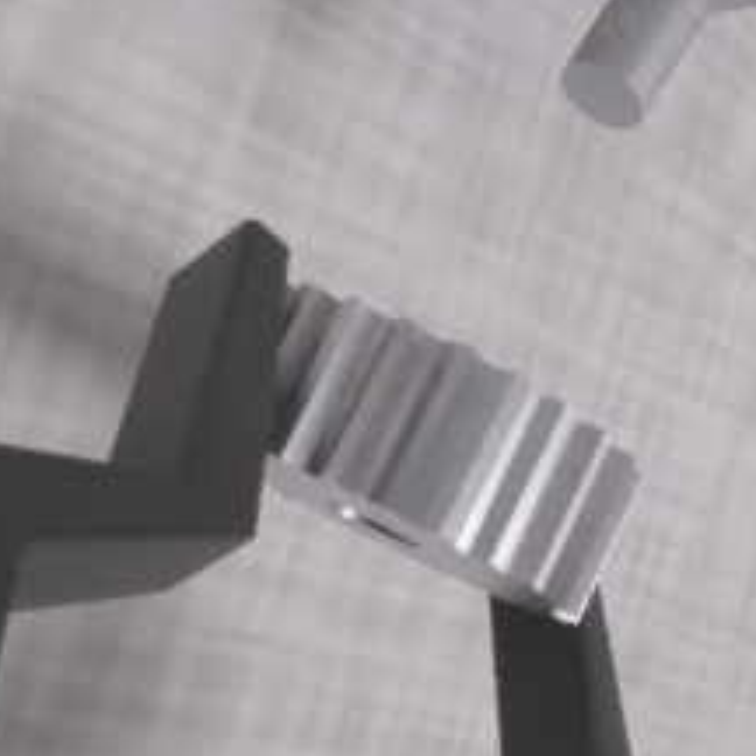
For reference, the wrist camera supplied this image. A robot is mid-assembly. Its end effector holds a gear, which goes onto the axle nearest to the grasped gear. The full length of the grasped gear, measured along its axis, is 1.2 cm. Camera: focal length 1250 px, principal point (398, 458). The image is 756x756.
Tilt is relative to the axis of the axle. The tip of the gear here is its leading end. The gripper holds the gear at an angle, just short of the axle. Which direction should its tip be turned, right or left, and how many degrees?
Right, 6 degrees
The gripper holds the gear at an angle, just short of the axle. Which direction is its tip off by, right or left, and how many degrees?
Left, 6 degrees
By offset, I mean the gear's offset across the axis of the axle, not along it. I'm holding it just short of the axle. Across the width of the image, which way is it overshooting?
To the right.
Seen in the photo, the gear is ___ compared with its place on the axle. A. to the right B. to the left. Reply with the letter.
A
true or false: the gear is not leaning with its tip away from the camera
true
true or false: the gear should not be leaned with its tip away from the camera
false
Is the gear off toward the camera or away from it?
toward
